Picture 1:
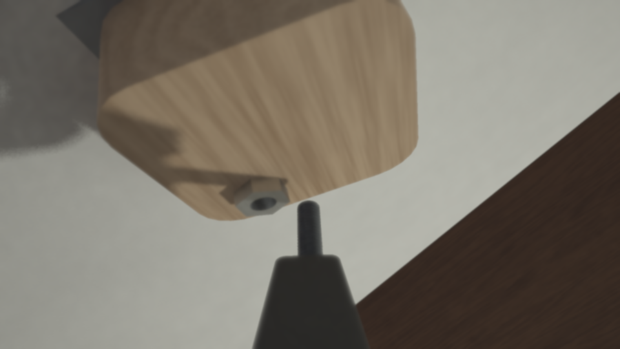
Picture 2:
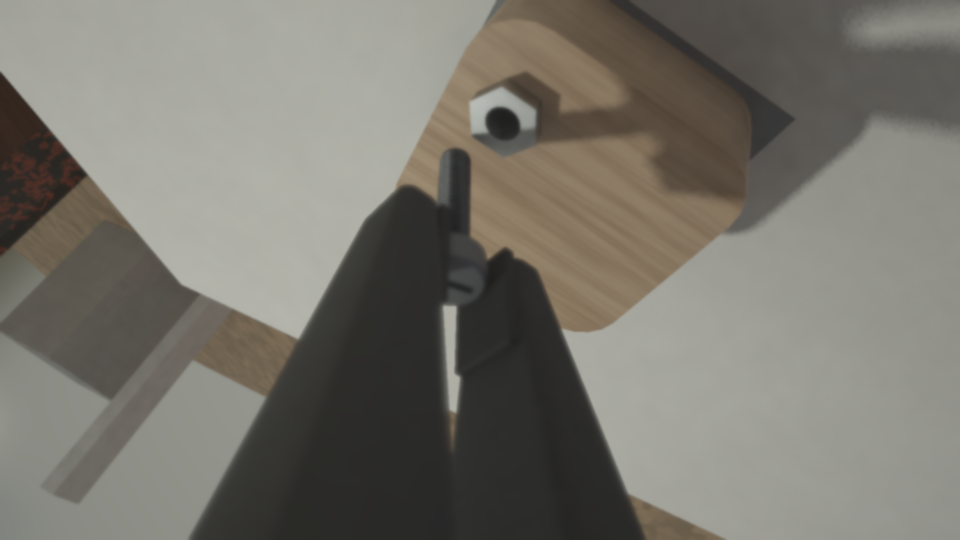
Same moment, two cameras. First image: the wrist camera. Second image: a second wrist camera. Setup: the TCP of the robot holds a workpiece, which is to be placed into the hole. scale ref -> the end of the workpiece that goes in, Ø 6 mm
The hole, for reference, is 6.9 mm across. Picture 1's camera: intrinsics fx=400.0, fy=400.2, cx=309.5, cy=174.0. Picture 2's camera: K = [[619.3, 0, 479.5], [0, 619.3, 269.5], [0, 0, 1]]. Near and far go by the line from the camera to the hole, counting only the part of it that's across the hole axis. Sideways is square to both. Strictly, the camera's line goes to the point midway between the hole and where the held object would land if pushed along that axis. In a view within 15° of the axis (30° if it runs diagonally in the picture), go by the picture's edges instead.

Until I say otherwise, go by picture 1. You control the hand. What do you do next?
Tilt the workpiece's back end 10° to the right and 17° further from the camera, pivoting on its tip. Move the workpiece 0.011 m to the left and 0.002 m nearer to the camera. Then slide it straight in.

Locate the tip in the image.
(308, 207)

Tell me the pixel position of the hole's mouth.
(263, 204)

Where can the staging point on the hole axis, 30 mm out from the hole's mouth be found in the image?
(287, 323)

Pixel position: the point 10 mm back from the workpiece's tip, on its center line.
(309, 238)

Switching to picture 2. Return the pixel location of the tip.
(455, 159)

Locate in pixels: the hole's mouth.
(502, 123)

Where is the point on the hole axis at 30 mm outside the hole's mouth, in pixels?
(439, 220)

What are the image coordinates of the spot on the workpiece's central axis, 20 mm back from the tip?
(452, 230)

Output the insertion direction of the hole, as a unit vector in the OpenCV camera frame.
[0.34, -0.64, 0.69]

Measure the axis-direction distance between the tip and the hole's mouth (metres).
0.003

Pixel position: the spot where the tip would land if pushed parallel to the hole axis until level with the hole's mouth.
(461, 151)

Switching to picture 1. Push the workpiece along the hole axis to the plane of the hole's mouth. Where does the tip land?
(305, 197)

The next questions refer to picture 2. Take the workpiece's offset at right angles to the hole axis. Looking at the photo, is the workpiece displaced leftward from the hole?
Yes
